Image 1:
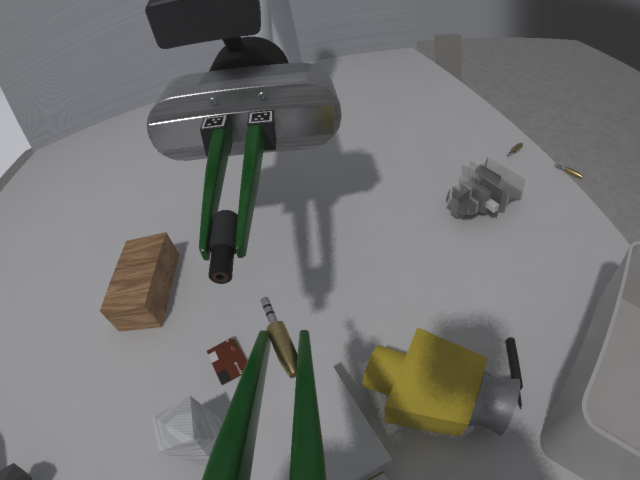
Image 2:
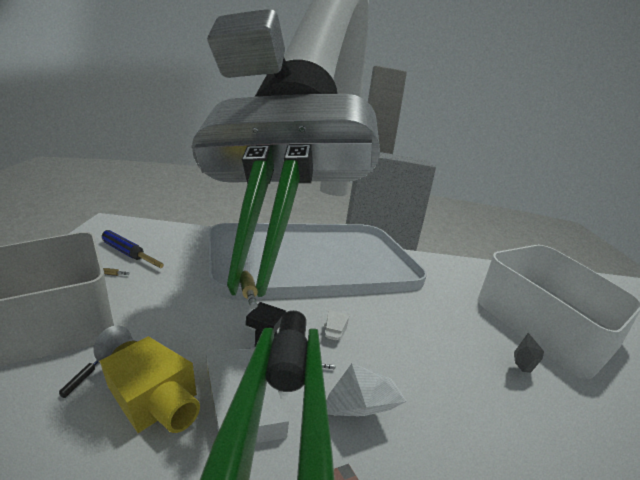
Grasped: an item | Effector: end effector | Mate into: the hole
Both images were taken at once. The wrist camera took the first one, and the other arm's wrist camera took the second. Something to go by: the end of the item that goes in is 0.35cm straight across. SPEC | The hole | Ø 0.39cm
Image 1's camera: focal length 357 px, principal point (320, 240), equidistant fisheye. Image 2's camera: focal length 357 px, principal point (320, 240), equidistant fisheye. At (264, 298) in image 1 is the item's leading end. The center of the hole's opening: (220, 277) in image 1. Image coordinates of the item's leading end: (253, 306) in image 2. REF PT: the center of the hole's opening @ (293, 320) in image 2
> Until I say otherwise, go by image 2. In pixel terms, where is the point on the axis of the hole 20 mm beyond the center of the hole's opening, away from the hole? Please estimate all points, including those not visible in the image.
(297, 297)

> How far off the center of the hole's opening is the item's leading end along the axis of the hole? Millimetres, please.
12 mm

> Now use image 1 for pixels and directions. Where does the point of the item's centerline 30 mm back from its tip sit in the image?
(290, 361)

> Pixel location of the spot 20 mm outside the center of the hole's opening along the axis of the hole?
(216, 317)

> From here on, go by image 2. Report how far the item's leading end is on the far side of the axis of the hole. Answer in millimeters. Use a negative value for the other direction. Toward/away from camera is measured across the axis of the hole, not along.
+6

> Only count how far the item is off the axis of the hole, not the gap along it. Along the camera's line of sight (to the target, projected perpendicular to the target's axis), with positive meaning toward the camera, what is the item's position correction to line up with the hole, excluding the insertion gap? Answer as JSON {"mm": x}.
{"mm": 6}

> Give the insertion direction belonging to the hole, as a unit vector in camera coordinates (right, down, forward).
[-0.01, 0.33, -0.94]

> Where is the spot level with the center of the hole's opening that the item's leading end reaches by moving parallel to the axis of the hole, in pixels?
(248, 320)

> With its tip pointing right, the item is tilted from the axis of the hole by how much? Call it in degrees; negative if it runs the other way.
+17.0

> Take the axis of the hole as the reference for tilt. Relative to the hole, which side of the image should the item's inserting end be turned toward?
Left

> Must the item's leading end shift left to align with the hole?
no

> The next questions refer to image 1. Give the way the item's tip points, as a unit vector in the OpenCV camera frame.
[-0.39, -0.67, 0.63]

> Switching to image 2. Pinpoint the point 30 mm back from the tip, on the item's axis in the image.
(246, 278)

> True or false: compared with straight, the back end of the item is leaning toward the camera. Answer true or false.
false

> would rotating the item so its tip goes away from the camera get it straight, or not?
yes

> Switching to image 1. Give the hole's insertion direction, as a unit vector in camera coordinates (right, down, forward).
[-0.10, -0.73, 0.68]

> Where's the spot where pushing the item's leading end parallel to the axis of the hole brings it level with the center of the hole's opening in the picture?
(264, 274)
